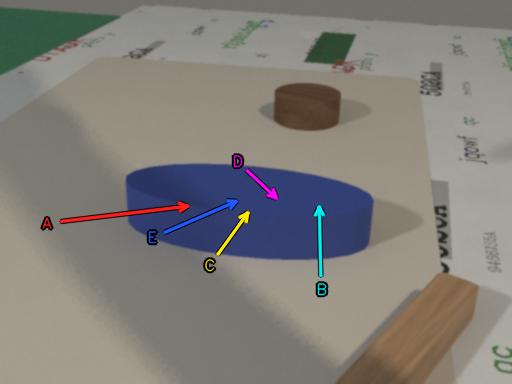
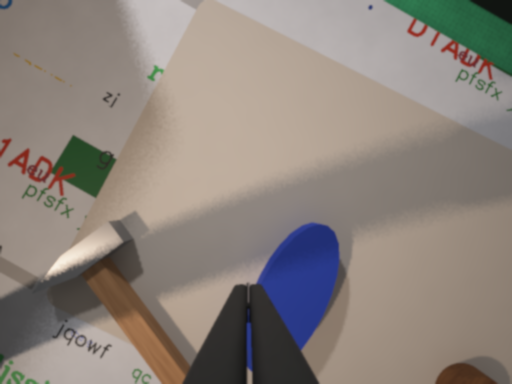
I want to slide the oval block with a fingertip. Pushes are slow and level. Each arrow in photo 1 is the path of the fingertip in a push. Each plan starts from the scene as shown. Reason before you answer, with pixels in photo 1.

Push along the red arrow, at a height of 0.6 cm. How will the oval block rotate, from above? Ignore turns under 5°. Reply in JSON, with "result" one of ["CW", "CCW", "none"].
Center of mass: (246, 208)
Path: (61, 221) to (187, 206)
Looking along the push, its line passes 3.3 cm left of the center of mass.
Pushing on the left turns it clockwise.
Answer: {"result": "CW"}

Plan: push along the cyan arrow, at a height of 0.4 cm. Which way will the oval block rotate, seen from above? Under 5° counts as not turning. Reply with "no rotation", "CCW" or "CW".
Center of mass: (246, 208)
Path: (320, 275) to (319, 207)
Looking along the push, its line passes 5.1 cm right of the center of mass.
Pushing on the right turns it counterclockwise.
Answer: CCW
